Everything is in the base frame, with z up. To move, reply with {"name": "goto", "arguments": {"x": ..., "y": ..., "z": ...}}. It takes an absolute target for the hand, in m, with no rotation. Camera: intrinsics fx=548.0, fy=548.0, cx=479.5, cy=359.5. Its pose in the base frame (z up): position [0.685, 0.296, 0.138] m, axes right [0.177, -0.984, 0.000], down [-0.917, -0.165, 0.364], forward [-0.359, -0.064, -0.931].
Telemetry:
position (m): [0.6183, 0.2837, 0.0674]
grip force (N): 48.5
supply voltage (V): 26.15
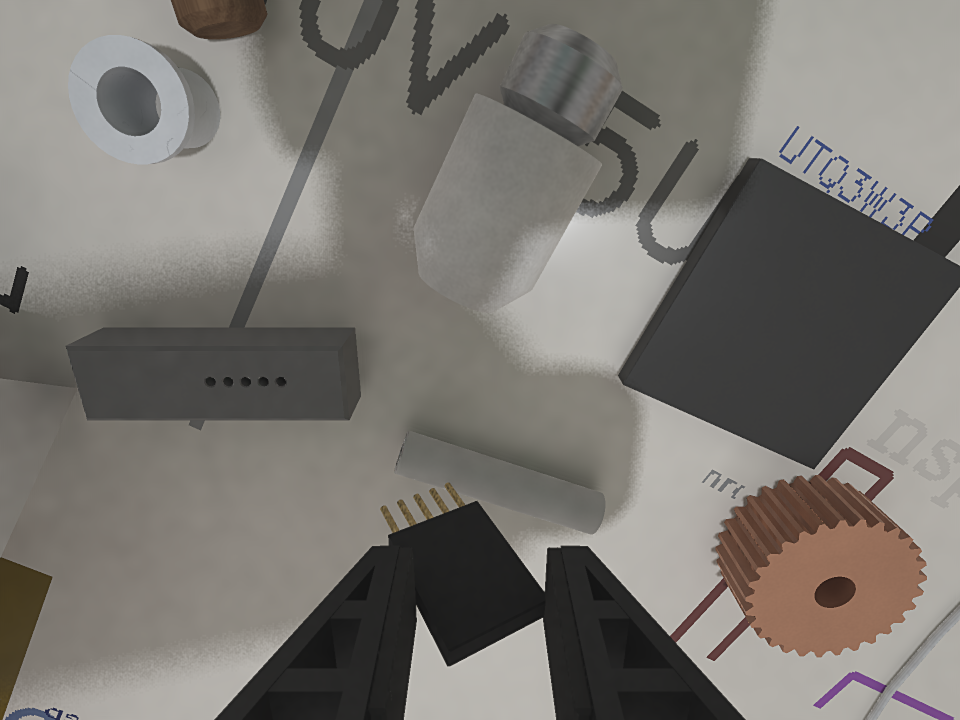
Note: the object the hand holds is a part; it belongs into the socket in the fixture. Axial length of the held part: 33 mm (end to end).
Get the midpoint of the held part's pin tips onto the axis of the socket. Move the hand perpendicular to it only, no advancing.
{"name": "goto", "arguments": {"x": 0.6342, "y": 0.3207, "z": 0.0674}}

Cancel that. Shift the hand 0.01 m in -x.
{"name": "goto", "arguments": {"x": 0.6083, "y": 0.2837, "z": 0.0674}}

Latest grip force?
48.5 N
